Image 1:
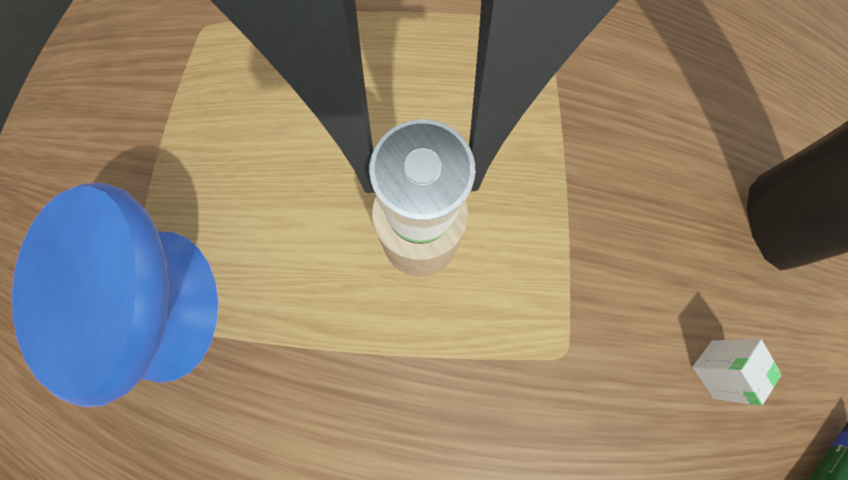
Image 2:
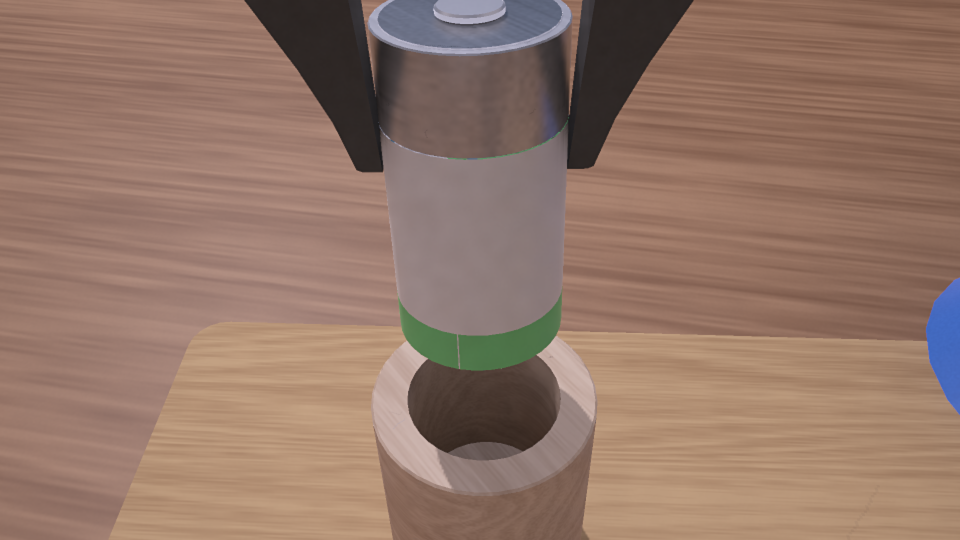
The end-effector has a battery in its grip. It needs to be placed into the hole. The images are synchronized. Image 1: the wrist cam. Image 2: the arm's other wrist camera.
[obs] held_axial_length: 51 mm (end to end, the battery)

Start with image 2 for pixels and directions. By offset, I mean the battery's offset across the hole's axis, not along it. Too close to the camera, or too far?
Too far.
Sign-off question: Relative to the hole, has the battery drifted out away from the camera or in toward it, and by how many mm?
Out away from the camera, 3.2 mm
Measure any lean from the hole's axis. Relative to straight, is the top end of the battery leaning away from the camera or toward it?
It leans 7 degrees away from the camera.
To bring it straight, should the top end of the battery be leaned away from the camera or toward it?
Lean it 7 degrees toward the camera.
